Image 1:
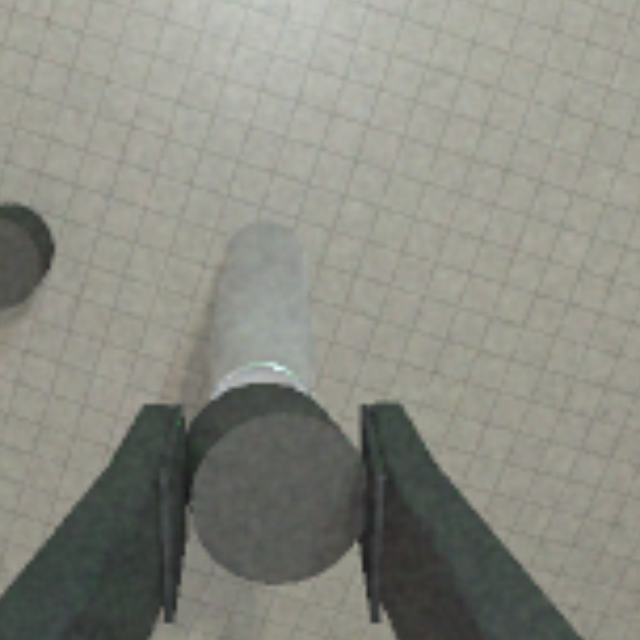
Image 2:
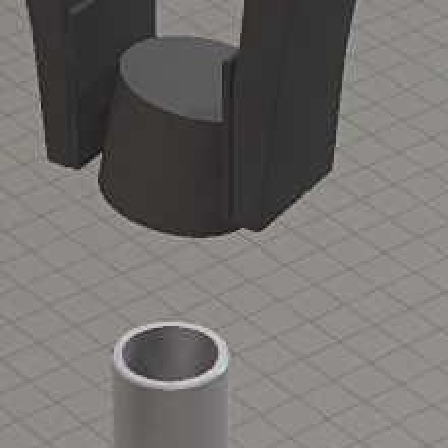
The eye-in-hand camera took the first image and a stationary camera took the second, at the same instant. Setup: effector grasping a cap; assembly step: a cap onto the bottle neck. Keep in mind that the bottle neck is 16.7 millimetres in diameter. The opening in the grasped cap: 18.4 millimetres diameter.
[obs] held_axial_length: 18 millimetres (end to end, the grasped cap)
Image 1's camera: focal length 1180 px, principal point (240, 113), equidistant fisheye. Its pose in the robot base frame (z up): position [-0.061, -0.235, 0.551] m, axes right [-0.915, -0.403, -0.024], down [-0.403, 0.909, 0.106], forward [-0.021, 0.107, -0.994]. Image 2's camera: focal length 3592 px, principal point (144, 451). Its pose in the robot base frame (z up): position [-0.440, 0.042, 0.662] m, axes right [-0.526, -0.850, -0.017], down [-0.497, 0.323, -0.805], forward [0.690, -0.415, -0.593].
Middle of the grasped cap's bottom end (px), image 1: (260, 460)
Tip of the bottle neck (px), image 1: (261, 413)
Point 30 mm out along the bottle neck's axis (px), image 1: (260, 491)
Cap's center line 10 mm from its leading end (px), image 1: (271, 481)
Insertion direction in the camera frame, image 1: [0.02, -0.11, 0.99]
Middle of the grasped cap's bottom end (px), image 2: (178, 193)
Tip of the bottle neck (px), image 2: (170, 353)
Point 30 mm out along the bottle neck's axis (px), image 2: (167, 171)
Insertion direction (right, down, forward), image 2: [0.02, 0.81, 0.59]
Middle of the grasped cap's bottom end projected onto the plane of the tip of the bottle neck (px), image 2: (180, 345)
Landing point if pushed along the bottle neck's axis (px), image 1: (261, 399)
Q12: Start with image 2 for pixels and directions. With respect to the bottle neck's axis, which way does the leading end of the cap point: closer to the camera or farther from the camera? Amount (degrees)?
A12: 1° closer
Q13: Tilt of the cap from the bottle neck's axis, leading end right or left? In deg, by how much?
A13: 11° left
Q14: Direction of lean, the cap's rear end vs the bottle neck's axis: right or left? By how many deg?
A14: 11° right
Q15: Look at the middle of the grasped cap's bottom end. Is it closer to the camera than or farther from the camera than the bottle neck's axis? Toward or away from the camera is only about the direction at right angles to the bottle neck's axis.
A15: Farther
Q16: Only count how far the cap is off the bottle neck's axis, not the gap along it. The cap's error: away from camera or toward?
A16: Away from the camera.
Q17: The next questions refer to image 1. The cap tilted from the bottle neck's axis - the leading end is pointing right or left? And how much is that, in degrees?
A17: 8° left
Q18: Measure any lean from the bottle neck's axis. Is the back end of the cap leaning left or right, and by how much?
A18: Right, 8°
